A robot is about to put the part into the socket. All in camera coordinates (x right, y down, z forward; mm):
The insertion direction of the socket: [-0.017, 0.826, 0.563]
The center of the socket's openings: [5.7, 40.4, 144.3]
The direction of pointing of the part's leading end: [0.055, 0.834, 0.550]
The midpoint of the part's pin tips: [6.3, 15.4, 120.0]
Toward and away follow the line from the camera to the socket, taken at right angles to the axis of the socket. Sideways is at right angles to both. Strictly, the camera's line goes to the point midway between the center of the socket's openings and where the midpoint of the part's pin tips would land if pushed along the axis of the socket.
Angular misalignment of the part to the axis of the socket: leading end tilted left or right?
right
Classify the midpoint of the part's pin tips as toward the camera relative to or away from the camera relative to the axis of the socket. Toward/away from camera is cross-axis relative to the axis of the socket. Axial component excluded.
toward
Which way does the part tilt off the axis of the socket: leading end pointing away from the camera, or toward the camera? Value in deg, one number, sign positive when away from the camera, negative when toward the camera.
-1
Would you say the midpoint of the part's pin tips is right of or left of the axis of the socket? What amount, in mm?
right, 0.6 mm
